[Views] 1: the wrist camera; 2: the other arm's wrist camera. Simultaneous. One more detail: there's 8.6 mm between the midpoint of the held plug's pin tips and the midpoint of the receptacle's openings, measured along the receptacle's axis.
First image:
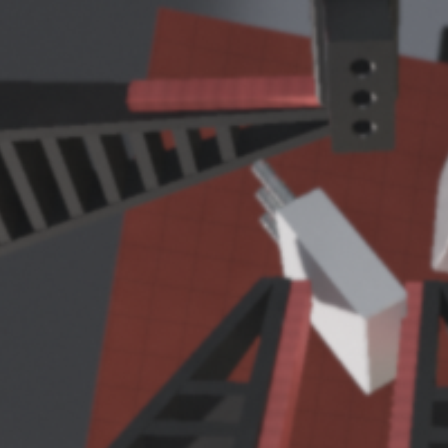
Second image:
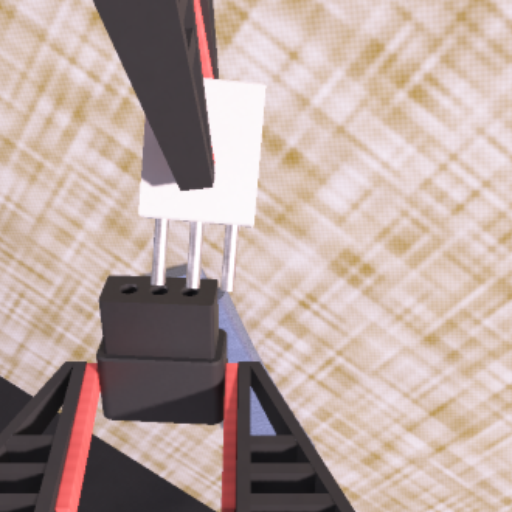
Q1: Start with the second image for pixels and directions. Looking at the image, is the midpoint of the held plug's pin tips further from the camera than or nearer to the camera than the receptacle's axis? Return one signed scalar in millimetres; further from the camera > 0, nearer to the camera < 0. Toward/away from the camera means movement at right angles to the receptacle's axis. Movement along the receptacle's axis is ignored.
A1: -15
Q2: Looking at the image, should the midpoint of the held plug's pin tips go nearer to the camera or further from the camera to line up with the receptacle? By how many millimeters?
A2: 15 mm further
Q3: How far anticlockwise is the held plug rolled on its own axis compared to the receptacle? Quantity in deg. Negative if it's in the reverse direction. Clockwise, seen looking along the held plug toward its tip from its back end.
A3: 2.5
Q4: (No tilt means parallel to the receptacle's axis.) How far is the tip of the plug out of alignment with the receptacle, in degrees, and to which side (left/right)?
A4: 7.2 degrees, left
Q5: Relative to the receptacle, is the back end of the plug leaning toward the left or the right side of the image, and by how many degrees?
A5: Toward the right side, 7.2 degrees
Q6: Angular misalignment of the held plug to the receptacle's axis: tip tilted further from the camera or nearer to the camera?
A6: nearer
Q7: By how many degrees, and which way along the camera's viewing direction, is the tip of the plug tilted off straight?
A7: 27.6° toward the camera
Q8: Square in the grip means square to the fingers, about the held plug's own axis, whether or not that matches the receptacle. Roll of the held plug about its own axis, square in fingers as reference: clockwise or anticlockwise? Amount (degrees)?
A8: 2.1° clockwise
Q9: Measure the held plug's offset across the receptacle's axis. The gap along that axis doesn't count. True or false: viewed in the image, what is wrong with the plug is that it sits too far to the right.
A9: True
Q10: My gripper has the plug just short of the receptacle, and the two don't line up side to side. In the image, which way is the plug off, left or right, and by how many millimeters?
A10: Right, 5 mm
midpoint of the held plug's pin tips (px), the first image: (263, 192)
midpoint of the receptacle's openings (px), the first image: (362, 99)
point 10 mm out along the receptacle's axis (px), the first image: (368, 152)
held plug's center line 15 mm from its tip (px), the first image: (325, 269)
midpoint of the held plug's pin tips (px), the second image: (192, 287)
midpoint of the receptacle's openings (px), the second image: (159, 289)
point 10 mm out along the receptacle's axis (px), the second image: (155, 235)
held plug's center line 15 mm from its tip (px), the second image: (200, 183)
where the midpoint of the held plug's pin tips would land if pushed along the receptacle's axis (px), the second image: (194, 337)
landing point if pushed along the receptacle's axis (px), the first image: (262, 146)
